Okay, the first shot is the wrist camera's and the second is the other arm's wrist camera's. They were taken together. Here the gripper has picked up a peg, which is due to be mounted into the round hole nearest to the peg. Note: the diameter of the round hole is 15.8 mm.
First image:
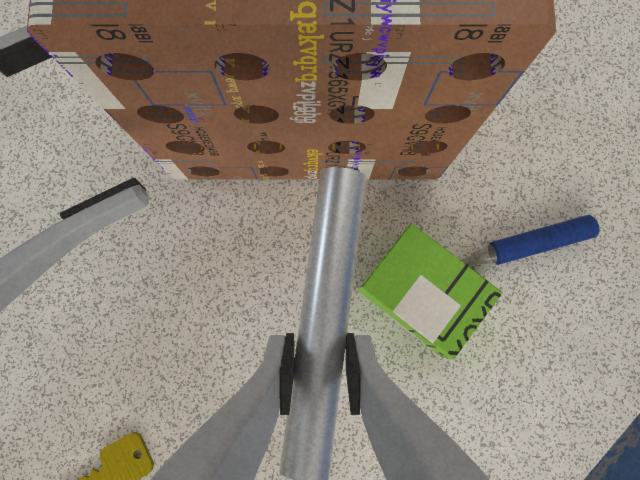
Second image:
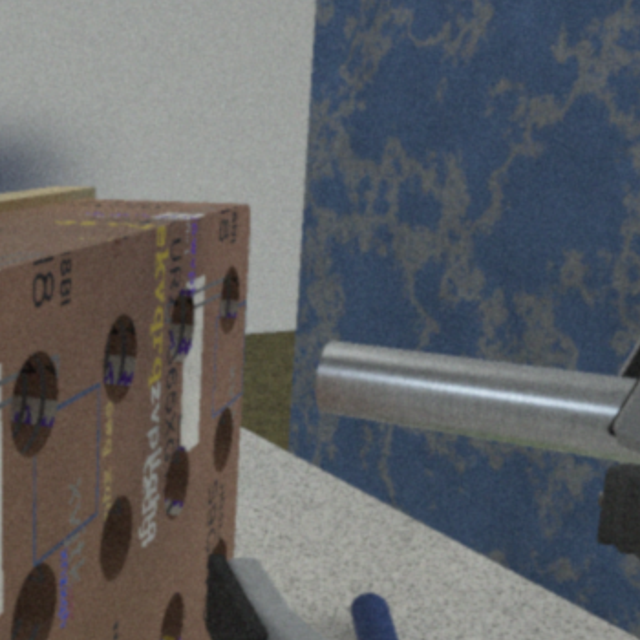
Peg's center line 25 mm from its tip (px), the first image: [332, 259]
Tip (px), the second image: [328, 376]
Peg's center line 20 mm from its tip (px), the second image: [440, 393]
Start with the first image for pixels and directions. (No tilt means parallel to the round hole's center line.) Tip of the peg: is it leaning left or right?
Right.
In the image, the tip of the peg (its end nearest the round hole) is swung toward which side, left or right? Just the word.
right
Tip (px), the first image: [343, 174]
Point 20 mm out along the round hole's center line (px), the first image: [360, 133]
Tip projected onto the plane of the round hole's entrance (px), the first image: [342, 77]
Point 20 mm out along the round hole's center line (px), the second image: [282, 334]
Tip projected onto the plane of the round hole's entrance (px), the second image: [174, 360]
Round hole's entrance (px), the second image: [182, 325]
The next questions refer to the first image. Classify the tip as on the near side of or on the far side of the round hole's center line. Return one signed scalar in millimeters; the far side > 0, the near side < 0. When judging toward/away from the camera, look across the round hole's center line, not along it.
6.0
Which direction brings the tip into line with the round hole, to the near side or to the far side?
Near side
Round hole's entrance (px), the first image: [359, 67]
